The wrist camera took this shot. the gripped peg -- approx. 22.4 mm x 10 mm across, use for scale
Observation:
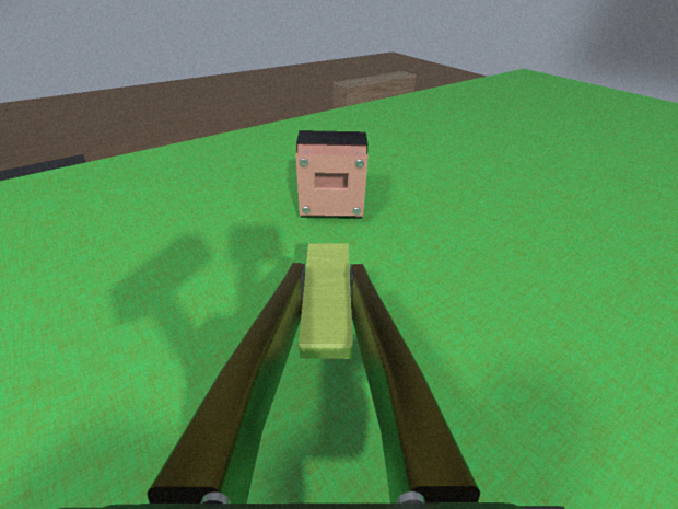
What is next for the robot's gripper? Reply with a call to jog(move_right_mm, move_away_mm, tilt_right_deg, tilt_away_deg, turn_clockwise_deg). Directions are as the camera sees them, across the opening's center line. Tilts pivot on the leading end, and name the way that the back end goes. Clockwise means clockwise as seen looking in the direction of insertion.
jog(0.6, 0.0, 0, 0, 0)

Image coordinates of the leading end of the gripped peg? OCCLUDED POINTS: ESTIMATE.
(328, 249)

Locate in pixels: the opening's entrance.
(331, 181)

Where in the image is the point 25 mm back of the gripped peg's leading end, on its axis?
(327, 279)

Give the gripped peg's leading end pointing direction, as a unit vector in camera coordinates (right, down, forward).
[-0.02, -0.64, 0.77]

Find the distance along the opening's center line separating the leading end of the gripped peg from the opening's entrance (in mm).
79.7 mm

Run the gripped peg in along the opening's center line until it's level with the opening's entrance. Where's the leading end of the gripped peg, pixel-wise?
(330, 181)
